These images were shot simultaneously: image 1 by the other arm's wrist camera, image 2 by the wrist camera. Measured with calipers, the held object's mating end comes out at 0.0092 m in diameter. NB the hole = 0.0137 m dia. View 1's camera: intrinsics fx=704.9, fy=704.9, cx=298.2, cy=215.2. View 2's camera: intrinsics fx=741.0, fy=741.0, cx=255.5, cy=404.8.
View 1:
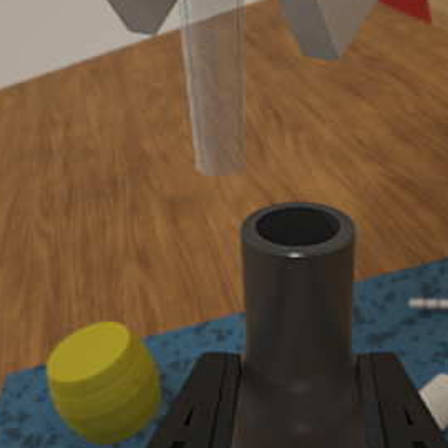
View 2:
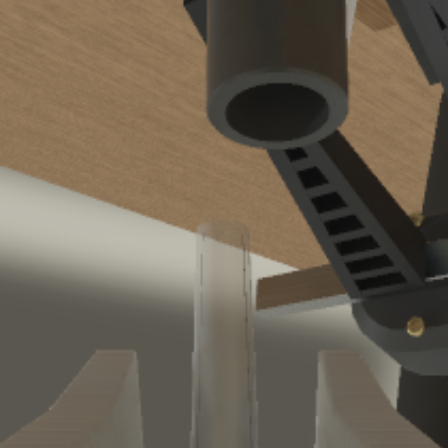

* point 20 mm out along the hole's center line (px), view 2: x=279, y=259
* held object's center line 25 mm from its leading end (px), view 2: x=224, y=406
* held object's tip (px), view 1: x=221, y=166
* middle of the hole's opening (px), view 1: x=298, y=225
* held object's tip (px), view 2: x=222, y=230
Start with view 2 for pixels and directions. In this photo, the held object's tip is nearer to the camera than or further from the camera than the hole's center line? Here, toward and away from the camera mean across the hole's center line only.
further
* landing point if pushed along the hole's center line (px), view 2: x=223, y=150
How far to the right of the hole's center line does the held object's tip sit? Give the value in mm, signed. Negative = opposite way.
-7.5
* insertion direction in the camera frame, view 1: [0.00, 0.89, 0.45]
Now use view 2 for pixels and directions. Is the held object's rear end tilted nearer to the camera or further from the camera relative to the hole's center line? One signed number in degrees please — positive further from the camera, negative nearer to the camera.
+1
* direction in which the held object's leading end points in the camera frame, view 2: [-0.01, -0.99, 0.15]
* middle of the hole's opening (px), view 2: x=277, y=114
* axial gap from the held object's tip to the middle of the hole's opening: 12.1 mm
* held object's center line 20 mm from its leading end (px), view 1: x=213, y=30
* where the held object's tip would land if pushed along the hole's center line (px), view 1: x=225, y=238
